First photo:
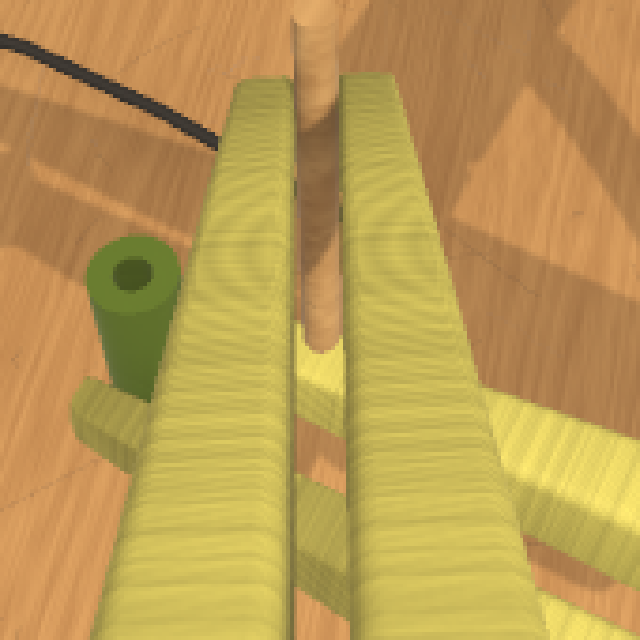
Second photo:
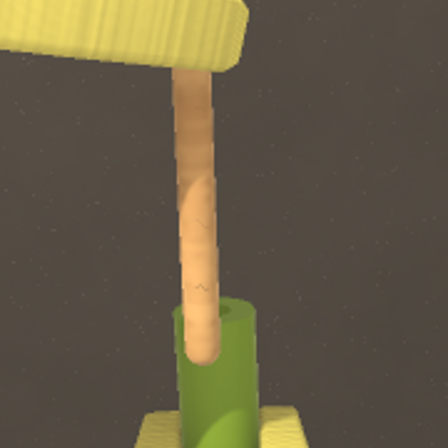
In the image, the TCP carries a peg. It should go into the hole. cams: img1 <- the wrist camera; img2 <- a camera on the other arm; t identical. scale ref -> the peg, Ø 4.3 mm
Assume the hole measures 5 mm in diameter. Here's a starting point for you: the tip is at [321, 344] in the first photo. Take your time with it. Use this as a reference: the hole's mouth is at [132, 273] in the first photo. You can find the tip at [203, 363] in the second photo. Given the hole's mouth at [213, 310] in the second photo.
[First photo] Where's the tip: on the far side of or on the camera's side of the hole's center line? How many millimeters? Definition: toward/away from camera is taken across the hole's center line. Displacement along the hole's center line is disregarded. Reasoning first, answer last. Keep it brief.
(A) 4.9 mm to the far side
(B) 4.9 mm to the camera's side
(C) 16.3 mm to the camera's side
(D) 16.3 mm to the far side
The first photo: tip at [321, 344], hole at [132, 273]
The second photo: tip at [203, 363], hole at [213, 310]
Let g be the gap along the axis, d the offset away from the first photo's camera, and s the offset to the right in the first photo
s ≈ 20.3 mm
In the first photo it looks -12.9 mm out along the axis: 0.59 g + 0.8 d - 0.06 s = -12.9
In the second photo it looks -6.4 mm out along the axis: 0.95 g + 0.19 d - 0.27 s = -6.4
Solving: g = 2.3 mm, d = -16.3 mm
Answer: C
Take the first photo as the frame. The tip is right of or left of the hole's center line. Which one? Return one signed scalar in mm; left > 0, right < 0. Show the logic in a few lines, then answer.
Tip at [321, 344], hole at [132, 273]
Gap along the axis ≈ 2.1 mm
Pushed straight in, it lands at [322, 354]
Its miss has a component of 173.3 px right
Scale that way ≈ 8.52 px/mm
Offset = 173.3 / 8.52 = 20.3 mm
Answer: -20.3
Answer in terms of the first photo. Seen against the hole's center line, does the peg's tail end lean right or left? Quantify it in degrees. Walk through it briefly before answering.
Tip at [321, 344]
50 mm back along its center line: [315, 55]
If it were straight, that would be at [288, 53]
The difference has a component of 26.1 px right
At about 10.45 px/mm, that's 26.1 / 10.45 = 2.5 mm
Its tail end leans asin(2.5 / 50) = 3° that way, so its tip points left
Answer: Right, 3°
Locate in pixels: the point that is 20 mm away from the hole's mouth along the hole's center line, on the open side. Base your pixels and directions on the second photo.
[206, 171]
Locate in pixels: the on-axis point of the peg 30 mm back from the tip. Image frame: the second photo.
[193, 120]
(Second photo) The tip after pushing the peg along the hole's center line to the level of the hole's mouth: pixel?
[204, 379]
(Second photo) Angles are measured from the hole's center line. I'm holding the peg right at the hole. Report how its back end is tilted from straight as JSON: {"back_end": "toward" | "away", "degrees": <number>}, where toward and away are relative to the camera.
{"back_end": "toward", "degrees": 3}
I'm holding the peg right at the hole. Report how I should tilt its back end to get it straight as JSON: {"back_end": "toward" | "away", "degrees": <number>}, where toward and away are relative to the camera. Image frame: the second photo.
{"back_end": "away", "degrees": 3}
